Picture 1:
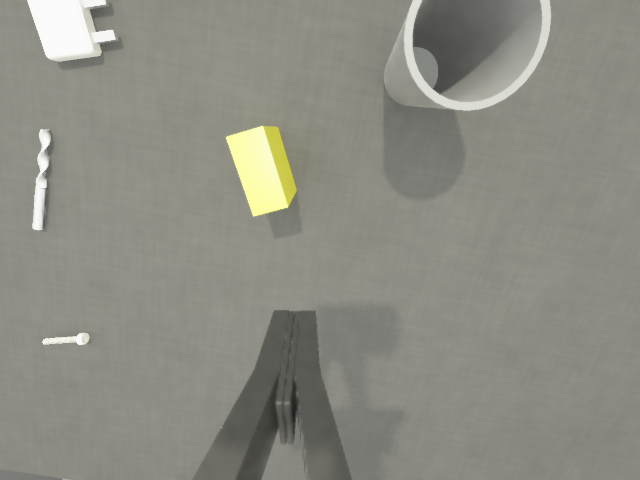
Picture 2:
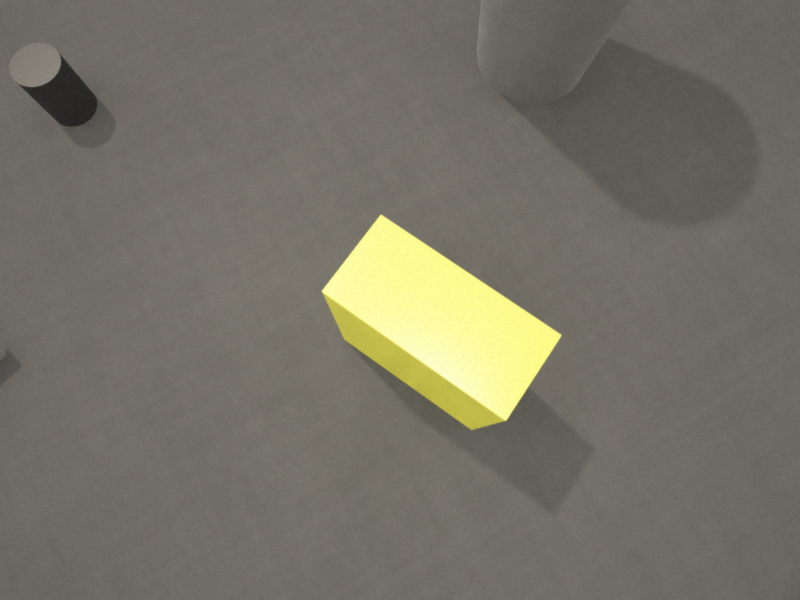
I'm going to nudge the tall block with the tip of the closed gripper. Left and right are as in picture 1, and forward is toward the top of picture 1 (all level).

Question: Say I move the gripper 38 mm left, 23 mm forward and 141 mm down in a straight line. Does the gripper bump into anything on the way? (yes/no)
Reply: yes
